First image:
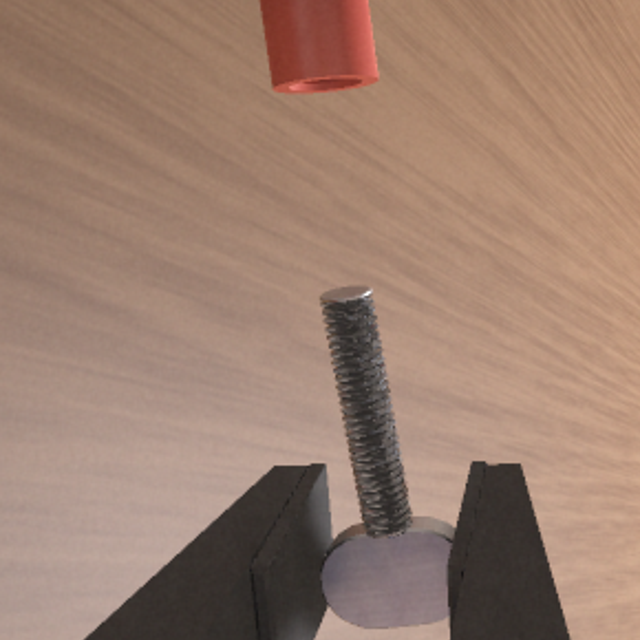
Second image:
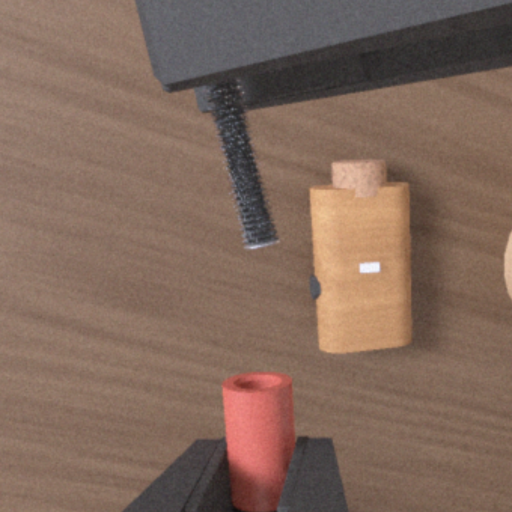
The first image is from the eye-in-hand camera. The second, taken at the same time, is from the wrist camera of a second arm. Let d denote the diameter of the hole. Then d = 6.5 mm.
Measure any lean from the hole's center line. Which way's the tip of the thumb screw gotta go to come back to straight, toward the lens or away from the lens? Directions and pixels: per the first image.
Away

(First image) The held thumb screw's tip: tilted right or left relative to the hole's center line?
left

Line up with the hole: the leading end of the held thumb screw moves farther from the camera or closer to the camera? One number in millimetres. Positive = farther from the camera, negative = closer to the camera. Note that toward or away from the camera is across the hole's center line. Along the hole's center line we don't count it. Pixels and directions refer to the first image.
2

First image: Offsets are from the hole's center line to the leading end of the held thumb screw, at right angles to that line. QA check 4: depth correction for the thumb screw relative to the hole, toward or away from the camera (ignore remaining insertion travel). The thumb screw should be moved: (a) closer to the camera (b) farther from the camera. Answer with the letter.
b

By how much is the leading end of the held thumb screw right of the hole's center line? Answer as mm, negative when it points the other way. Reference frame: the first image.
-1

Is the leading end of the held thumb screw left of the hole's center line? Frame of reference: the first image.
yes
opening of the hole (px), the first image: (326, 84)
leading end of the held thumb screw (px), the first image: (345, 291)
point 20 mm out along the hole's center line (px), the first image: (352, 267)
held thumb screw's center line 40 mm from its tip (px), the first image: (404, 611)
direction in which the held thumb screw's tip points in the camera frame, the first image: [-0.12, -0.94, -0.31]
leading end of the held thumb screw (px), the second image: (262, 245)
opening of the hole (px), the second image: (257, 381)
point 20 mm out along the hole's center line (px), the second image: (249, 262)
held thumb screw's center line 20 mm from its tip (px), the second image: (229, 115)
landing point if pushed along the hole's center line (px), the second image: (271, 380)
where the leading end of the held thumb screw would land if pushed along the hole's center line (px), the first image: (315, 83)
